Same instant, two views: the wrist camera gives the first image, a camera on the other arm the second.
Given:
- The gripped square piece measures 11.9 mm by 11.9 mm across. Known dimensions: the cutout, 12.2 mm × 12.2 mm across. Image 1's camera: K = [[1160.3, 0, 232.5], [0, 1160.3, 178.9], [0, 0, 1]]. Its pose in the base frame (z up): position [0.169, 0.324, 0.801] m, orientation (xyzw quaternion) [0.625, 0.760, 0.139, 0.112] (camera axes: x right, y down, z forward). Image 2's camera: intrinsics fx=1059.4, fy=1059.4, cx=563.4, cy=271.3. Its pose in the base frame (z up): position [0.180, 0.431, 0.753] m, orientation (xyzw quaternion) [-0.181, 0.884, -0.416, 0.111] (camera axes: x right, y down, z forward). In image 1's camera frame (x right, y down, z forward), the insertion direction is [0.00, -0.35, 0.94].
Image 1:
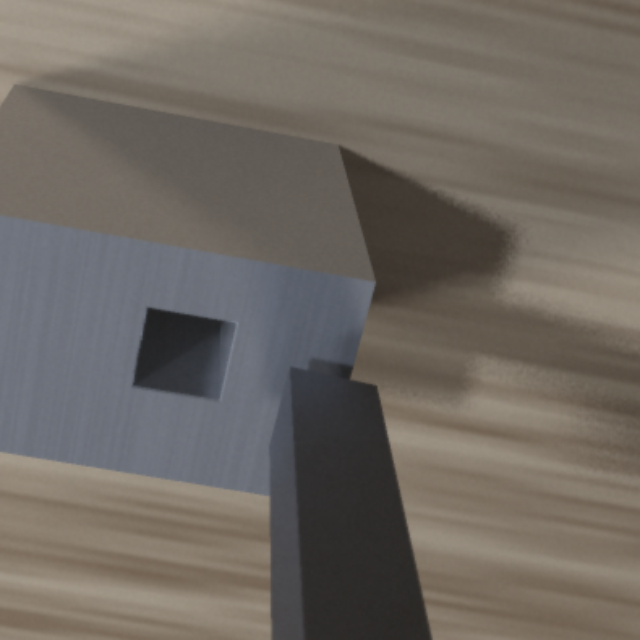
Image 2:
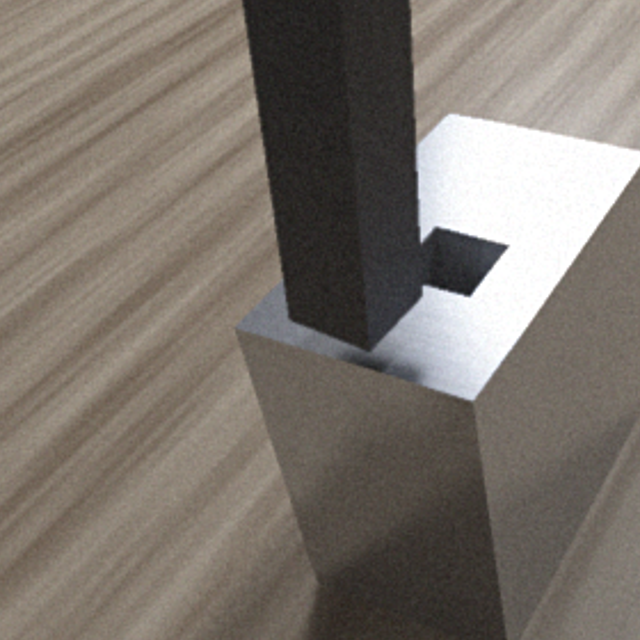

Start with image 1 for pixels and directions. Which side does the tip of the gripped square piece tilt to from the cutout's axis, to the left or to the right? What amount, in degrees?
right, 1 degree
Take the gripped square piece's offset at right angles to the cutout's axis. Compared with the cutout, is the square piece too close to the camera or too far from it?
Too far
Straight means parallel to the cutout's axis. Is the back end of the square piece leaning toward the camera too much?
Yes
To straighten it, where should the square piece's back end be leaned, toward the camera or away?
It should be leaned away from the camera.
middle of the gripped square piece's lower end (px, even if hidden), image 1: [322, 414]
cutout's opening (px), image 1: [184, 355]
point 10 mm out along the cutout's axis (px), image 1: [181, 393]
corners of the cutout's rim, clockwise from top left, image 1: [147, 308], [236, 323], [219, 400], [132, 386]
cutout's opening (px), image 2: [452, 260]
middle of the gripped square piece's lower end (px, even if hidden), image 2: [357, 310]
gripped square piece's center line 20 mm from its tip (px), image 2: [344, 177]
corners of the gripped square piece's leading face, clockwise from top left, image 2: [294, 322], [346, 273], [418, 300], [369, 351]
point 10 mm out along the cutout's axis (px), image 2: [444, 202]
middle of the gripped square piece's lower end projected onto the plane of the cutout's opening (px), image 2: [364, 344]
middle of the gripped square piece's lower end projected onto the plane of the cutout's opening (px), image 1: [319, 392]
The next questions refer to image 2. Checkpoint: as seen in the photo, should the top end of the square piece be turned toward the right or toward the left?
left
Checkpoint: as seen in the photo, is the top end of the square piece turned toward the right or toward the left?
right
